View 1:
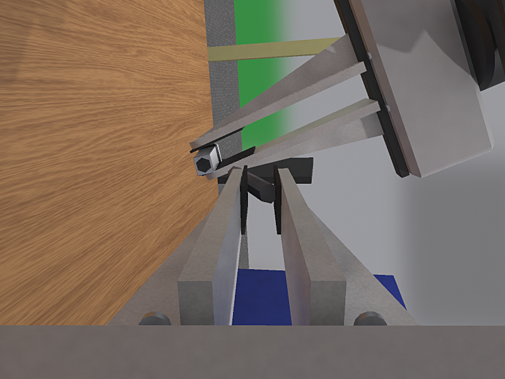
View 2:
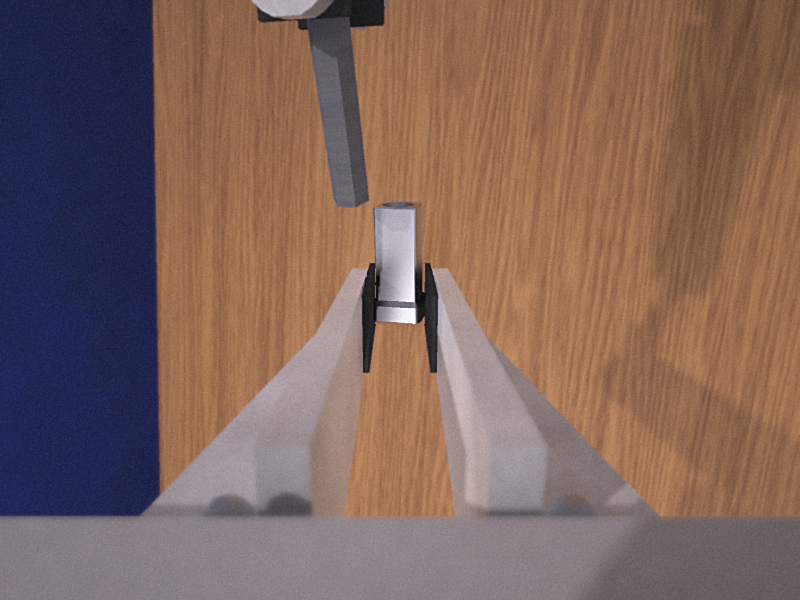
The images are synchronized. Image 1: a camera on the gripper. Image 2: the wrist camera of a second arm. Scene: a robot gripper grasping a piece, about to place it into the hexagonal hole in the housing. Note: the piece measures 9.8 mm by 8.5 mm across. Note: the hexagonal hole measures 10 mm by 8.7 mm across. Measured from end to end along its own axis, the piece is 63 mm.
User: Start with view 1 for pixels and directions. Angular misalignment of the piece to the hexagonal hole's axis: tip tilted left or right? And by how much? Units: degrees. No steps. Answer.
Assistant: left, 18°
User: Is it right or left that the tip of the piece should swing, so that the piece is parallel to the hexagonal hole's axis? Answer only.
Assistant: right
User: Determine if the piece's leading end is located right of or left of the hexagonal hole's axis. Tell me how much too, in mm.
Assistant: right, 20.2 mm
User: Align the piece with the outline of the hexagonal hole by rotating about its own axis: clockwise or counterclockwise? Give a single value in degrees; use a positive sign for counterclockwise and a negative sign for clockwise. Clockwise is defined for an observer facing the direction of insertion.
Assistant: 0
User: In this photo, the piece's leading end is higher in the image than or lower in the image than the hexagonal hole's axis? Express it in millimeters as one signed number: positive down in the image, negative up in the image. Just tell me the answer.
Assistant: 4.2
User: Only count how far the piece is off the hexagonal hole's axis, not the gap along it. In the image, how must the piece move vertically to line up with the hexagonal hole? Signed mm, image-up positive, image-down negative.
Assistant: +4.2 mm
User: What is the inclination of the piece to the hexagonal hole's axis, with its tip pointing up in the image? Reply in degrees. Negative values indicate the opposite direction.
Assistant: -5
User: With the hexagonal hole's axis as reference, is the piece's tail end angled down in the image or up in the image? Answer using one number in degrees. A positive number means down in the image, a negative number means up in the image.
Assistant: -5
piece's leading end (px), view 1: (235, 173)
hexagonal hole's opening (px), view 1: (203, 165)
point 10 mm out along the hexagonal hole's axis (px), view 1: (201, 168)
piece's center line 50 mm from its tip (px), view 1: (260, 188)
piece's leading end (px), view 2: (351, 199)
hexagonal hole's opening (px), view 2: (398, 204)
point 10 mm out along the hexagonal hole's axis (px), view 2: (397, 169)
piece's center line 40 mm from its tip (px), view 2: (329, 35)
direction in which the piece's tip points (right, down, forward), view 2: [0.07, 0.79, 0.61]
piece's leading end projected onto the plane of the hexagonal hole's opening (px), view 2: (352, 215)
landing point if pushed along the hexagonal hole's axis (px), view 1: (235, 171)
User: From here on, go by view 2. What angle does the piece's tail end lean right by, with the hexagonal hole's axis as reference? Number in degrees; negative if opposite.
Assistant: -4
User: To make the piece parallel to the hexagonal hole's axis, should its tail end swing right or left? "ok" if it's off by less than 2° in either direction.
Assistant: right
